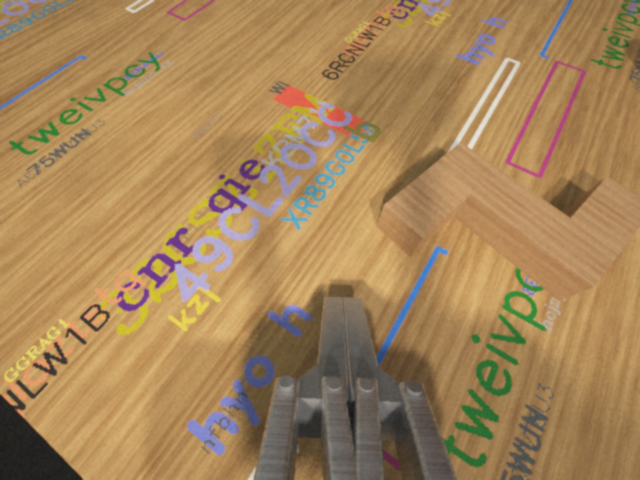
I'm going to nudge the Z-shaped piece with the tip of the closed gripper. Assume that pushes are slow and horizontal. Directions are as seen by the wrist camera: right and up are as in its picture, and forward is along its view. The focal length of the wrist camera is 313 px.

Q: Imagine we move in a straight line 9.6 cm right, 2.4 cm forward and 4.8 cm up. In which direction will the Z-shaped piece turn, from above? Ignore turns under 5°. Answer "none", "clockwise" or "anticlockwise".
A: none
